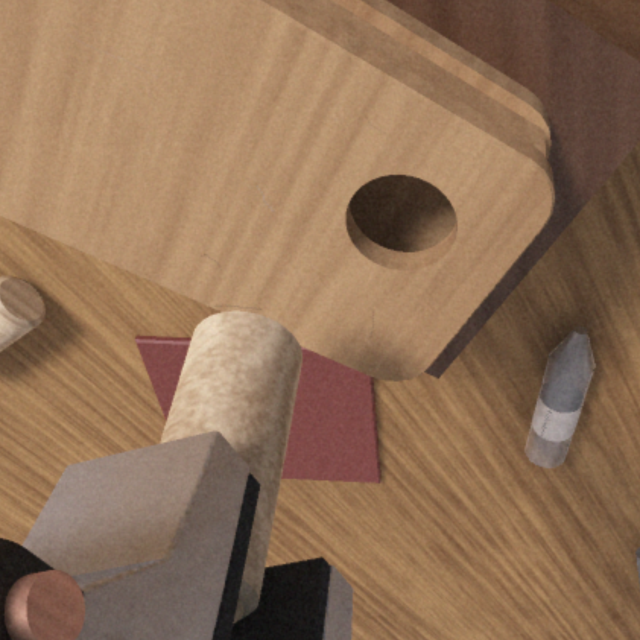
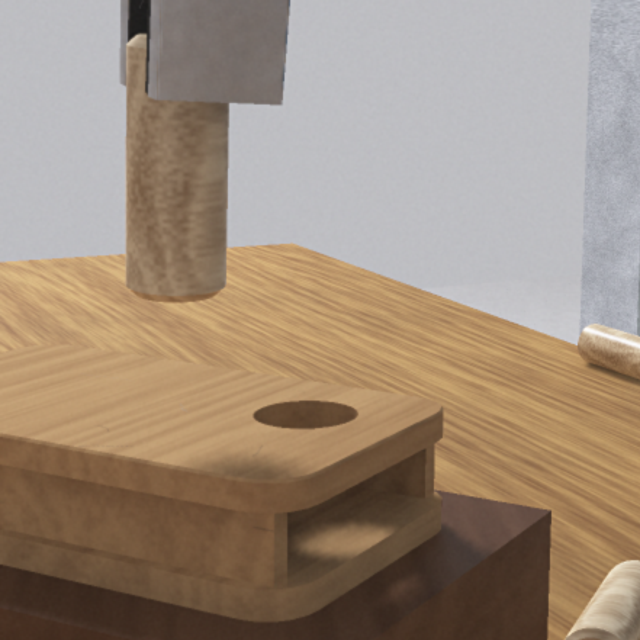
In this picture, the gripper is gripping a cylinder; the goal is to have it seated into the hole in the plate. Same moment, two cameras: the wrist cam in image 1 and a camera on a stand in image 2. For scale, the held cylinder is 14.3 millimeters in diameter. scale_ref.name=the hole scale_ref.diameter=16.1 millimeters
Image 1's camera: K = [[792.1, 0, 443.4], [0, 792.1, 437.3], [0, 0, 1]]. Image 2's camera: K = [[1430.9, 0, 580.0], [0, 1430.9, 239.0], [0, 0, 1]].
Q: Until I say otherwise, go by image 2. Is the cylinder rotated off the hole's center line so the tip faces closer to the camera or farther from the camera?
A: Farther
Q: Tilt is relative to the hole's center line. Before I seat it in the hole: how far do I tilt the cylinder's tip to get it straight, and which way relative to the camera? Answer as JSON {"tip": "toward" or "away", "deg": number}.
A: {"tip": "toward", "deg": 3}
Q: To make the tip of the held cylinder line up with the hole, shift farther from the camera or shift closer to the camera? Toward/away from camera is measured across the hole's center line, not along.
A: Farther
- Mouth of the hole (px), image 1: [401, 225]
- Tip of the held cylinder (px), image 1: [249, 343]
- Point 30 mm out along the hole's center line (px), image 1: [379, 373]
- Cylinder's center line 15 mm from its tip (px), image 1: [228, 433]
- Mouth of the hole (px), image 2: [306, 414]
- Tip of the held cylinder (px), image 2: [176, 292]
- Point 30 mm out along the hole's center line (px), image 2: [306, 223]
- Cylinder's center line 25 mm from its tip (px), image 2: [177, 124]
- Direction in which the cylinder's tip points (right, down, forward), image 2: [-0.07, 0.98, 0.20]
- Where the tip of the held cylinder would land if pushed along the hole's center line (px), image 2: [177, 424]
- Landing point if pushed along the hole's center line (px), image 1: [277, 251]
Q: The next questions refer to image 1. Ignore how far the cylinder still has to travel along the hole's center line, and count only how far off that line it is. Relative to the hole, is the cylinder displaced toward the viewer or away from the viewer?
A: Away from the viewer
